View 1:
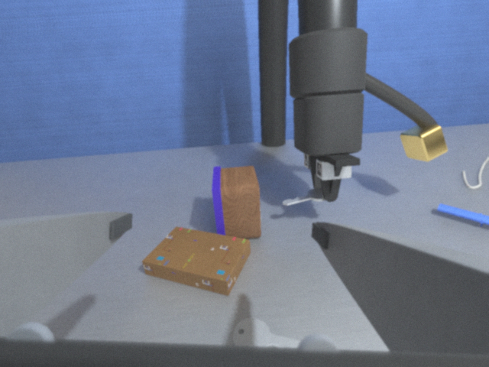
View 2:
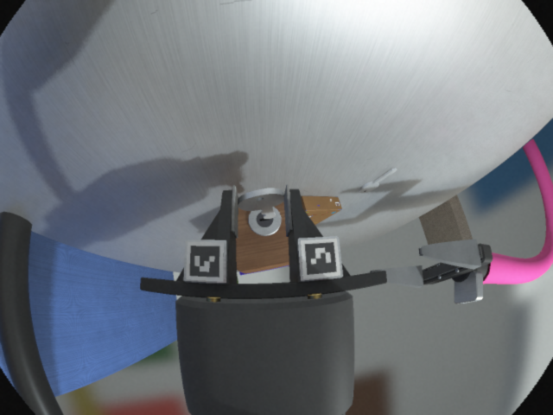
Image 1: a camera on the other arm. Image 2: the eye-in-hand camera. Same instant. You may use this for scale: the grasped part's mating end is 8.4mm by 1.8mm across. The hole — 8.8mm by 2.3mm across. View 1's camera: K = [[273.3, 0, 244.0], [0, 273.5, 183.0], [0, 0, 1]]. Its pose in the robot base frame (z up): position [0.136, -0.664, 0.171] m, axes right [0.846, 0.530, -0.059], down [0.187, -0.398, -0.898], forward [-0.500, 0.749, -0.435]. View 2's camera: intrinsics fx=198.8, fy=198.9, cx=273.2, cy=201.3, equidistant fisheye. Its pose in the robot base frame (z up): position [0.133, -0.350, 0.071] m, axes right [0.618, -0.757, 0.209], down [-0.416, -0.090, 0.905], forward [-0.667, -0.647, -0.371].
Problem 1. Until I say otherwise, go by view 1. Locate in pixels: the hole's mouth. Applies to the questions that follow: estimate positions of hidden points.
(259, 210)
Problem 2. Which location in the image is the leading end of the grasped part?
(282, 203)
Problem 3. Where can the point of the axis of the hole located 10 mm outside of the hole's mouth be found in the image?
(269, 209)
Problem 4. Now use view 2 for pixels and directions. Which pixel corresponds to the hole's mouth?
(264, 219)
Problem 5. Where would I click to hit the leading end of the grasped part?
(270, 217)
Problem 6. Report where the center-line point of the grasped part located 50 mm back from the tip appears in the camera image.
(258, 194)
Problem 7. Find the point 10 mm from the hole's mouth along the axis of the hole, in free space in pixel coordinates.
(264, 215)
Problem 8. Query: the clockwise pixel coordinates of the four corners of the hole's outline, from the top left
(259, 218), (269, 217), (270, 219), (259, 221)
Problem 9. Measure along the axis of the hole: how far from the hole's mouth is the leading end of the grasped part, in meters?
0.0243 m
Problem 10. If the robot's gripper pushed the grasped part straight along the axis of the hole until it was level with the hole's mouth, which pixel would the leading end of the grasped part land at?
(269, 226)
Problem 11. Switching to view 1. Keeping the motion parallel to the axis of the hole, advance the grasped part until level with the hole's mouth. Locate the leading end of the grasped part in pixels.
(259, 205)
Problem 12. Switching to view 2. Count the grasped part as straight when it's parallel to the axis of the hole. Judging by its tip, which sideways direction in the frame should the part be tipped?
Left
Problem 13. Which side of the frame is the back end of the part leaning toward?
Left
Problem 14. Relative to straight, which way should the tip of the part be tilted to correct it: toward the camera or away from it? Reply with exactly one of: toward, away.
toward
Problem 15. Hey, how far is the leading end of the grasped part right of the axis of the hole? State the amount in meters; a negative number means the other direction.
0.0039
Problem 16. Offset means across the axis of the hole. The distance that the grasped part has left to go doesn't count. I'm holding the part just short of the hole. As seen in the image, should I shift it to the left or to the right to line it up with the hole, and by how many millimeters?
To the left, 3.9 mm
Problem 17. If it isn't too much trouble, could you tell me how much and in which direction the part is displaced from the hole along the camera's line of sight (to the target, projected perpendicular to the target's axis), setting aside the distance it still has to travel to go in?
6.1 mm toward the camera
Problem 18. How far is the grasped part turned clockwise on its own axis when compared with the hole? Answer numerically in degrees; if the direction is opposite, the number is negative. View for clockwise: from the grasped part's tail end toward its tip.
1
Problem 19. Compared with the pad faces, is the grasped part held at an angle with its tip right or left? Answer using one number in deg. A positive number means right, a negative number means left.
8
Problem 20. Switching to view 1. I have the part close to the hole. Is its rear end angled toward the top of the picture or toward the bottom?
Top
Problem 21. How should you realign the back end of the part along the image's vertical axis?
Tilt it down
